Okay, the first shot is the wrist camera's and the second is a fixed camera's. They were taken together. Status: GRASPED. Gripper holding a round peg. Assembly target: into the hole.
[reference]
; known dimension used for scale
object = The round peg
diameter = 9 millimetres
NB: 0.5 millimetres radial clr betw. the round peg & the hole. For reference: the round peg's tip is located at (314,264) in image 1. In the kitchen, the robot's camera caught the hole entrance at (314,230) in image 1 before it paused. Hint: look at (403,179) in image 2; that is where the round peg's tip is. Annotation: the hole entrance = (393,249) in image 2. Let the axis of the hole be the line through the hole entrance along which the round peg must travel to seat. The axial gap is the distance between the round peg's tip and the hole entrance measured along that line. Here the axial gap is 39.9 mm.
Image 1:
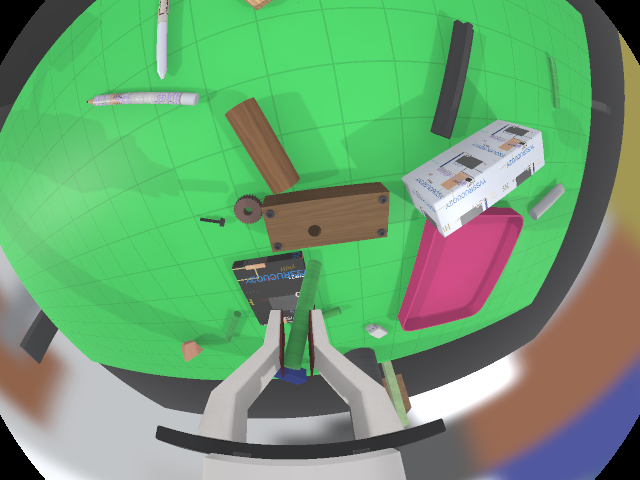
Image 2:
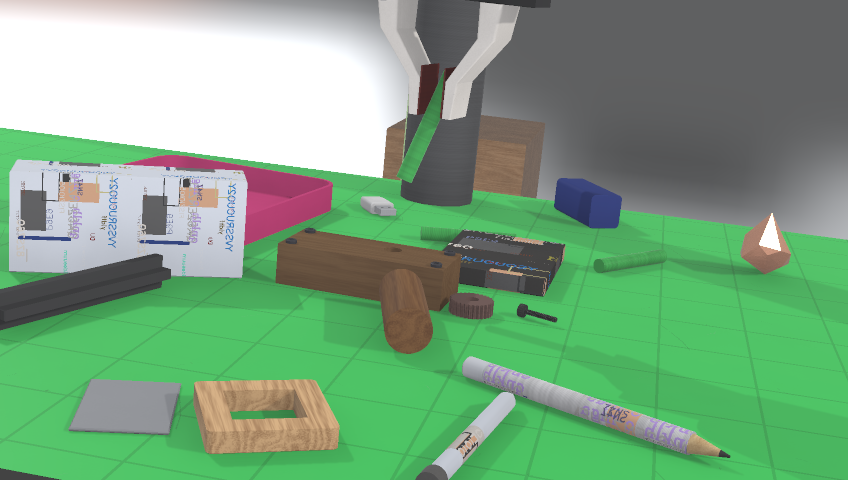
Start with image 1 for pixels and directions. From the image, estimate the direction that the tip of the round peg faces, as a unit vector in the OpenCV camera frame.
[0.17, -0.74, 0.66]
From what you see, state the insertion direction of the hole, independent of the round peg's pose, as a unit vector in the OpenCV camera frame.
[-0.09, -0.54, 0.84]
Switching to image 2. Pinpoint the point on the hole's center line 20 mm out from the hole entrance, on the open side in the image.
(396,214)
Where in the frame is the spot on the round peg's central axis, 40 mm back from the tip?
(434,111)
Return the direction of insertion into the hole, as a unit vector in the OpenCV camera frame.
[-0.09, 0.97, 0.24]
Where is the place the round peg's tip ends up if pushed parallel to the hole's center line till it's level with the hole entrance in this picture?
(397,250)
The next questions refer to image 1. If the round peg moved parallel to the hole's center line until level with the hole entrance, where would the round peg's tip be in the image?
(311,230)
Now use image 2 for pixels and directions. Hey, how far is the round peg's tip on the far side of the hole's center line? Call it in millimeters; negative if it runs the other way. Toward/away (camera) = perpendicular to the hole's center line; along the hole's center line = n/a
-1.4
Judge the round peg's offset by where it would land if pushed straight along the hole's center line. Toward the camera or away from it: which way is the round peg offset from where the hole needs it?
Toward
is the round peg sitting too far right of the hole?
yes
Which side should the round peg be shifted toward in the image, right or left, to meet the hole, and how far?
Left, 2.4 mm
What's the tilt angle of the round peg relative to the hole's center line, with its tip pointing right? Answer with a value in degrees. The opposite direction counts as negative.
-19
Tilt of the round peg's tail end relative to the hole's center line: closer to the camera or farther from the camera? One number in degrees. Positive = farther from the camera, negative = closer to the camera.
9
